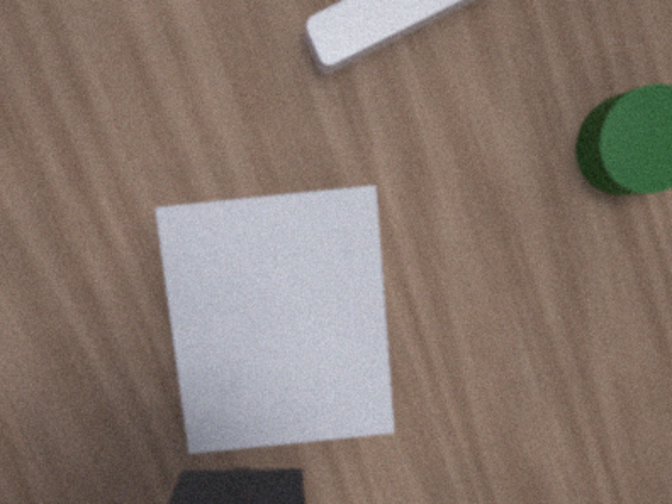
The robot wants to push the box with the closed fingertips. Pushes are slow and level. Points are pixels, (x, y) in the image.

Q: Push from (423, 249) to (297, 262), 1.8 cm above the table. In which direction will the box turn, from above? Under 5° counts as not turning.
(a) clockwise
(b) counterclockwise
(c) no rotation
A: b
